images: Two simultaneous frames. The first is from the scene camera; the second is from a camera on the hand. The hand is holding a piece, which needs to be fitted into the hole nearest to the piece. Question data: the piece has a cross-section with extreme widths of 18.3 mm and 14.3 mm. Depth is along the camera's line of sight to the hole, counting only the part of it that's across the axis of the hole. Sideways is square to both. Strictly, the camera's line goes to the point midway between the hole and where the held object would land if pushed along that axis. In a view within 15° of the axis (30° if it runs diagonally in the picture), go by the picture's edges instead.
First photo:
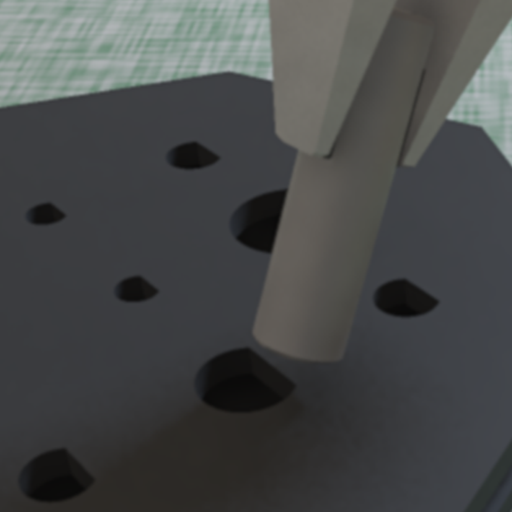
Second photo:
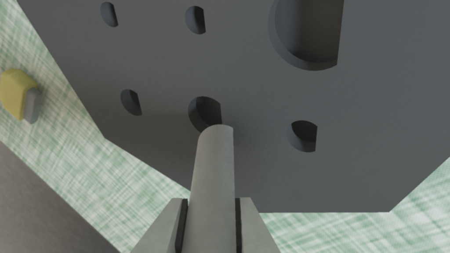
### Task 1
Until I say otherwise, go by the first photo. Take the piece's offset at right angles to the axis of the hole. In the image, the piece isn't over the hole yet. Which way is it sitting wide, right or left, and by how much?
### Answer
Right, 10.6 mm

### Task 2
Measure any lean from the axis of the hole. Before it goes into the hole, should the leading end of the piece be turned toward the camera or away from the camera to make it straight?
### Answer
away

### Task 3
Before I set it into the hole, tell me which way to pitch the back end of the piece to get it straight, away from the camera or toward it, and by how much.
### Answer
Toward the camera by 18°

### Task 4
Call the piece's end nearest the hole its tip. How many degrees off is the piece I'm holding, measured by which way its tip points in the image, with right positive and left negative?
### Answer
-19°

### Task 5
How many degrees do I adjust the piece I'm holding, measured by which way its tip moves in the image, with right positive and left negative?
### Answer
19°

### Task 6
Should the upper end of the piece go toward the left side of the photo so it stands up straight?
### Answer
Yes
